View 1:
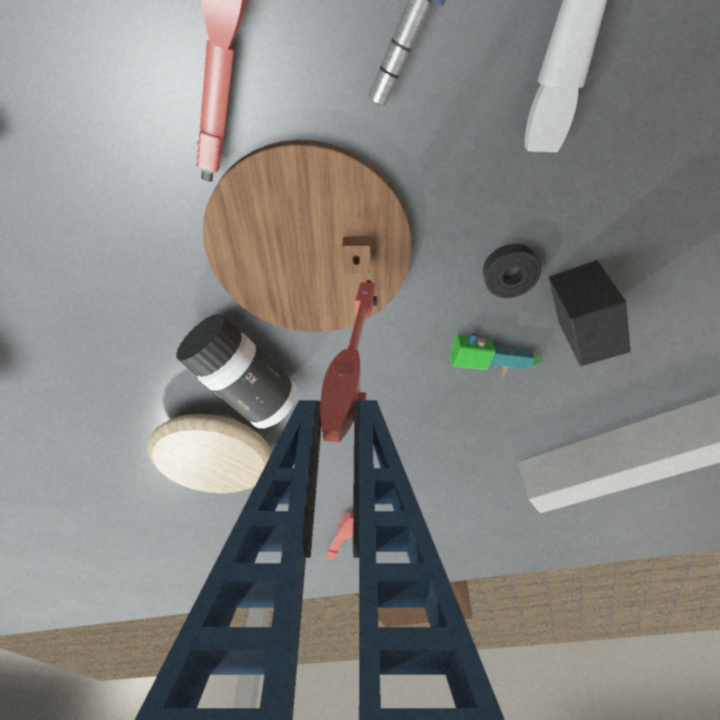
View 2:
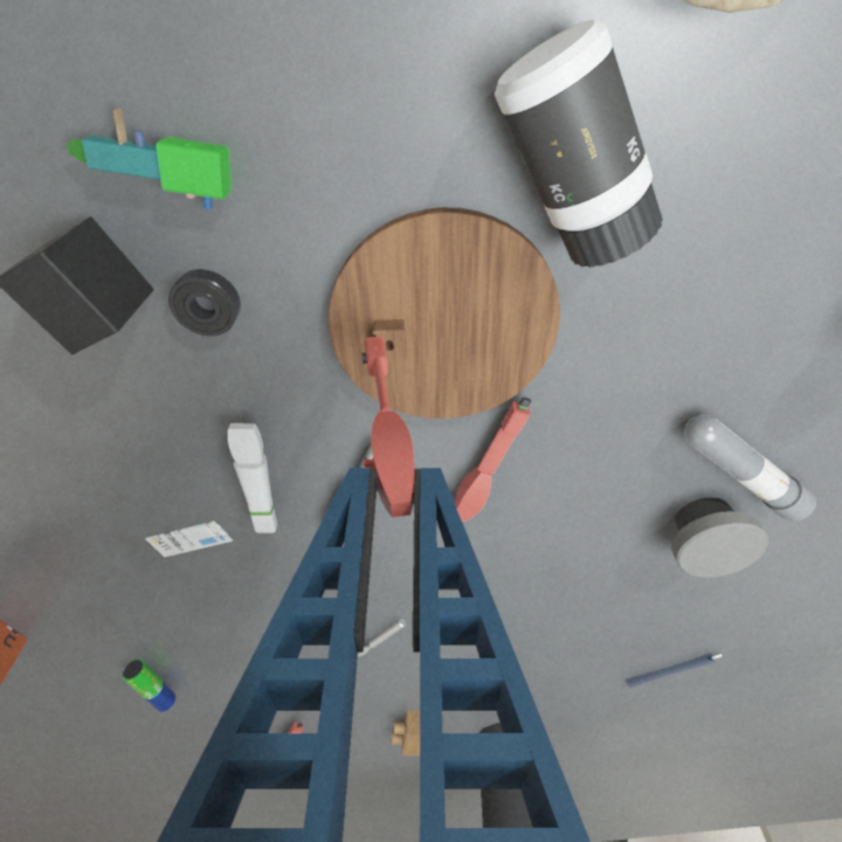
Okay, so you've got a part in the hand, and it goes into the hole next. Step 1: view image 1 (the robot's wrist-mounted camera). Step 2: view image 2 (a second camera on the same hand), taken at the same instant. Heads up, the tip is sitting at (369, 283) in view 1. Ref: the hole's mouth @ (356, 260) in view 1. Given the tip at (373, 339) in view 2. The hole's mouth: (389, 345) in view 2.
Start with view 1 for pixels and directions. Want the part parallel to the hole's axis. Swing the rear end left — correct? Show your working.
Tip at (369, 283)
50 mm back along its center line: (346, 373)
If it were straight, that would be at (370, 376)
The difference has a component of 23.5 px left
At about 3.25 px/mm, that's 23.5 / 3.25 = 7.2 mm
Its rear end leans asin(7.2 / 50) = 8° that way, so its tip points right
Answer: No

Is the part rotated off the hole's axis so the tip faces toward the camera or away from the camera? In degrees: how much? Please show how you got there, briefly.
If it were straight, the part would be seen about 34° from end-on
It's seen about 34° from end-on
Its rear end leans 34 - 34 = 0°
Answer: 0°

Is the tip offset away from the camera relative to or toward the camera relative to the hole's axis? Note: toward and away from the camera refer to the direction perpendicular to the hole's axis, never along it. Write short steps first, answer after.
View 1: tip at (369, 283), hole at (356, 260)
View 2: tip at (373, 339), hole at (389, 345)
Let g be the gap along the axis, d the offset away from view 1's camera, and s the offset to the right in view 1
s ≈ 5.0 mm
In view 1 it looks 8.8 mm out along the axis: 0.52 g + 0.86 d - 0.02 s = 8.8
In view 2 it looks -1.7 mm out along the axis: 0.52 g - 0.85 d + 0.08 s = -1.7
Solving: g = 6.5 mm, d = 6.4 mm
Answer: Away

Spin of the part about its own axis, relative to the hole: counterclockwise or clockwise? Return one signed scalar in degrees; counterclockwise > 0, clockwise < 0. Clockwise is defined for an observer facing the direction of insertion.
-1

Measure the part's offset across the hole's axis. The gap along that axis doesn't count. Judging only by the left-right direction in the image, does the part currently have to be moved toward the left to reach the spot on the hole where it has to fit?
Yes

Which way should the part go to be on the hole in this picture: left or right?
left
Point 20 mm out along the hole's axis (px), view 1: (355, 289)
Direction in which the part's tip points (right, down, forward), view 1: [0.15, -0.67, 0.73]
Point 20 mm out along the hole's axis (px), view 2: (387, 378)
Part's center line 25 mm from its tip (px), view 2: (380, 382)
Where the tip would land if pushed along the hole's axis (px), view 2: (374, 329)
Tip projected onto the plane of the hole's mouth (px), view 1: (369, 274)

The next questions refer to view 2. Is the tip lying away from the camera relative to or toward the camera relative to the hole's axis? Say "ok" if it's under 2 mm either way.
Toward
